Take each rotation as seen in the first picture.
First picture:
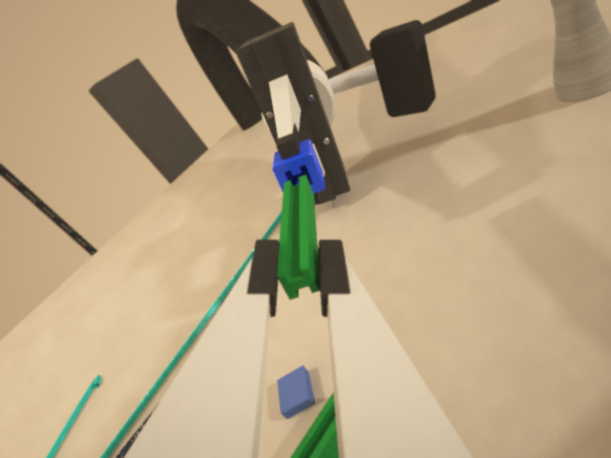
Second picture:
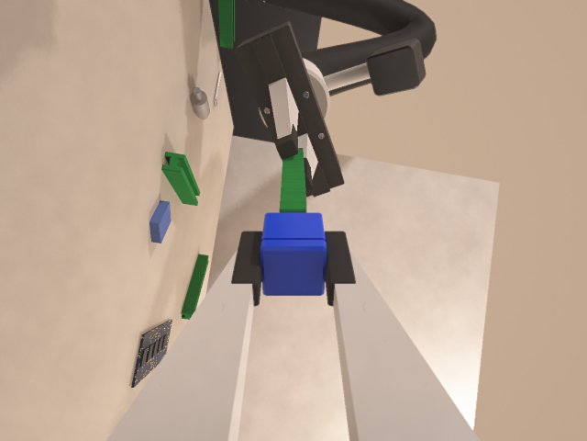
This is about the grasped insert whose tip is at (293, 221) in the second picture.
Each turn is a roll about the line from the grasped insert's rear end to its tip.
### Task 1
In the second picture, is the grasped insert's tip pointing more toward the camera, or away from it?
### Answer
Toward
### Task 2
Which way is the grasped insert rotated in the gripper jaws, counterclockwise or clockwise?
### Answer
Counterclockwise
